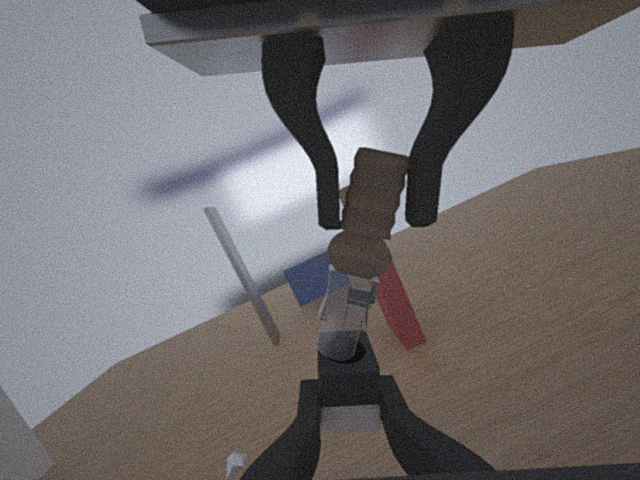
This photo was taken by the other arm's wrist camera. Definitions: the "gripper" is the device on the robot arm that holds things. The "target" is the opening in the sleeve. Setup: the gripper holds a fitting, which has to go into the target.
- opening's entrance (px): (344, 349)
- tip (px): (334, 348)
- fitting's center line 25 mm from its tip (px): (351, 283)
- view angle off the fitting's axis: 59°
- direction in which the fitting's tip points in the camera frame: [-0.22, 0.97, 0.14]
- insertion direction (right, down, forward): [0.05, 0.98, 0.17]
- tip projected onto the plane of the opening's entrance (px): (335, 353)
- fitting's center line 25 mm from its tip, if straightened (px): (331, 282)
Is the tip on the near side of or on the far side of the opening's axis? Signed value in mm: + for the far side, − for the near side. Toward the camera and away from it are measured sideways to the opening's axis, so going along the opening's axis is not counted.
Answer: -2.3
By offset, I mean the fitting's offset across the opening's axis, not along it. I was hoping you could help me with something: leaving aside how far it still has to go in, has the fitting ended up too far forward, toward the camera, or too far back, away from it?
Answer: forward
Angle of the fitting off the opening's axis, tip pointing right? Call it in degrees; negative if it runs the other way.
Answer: -15
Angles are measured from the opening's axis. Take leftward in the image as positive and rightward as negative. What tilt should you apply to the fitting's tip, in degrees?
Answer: -15°
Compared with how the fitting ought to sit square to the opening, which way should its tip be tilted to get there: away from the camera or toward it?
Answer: Away from the camera
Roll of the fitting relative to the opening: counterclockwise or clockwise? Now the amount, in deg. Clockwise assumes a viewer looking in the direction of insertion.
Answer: 6° clockwise
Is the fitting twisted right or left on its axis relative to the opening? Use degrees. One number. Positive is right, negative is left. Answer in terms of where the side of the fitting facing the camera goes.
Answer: -6
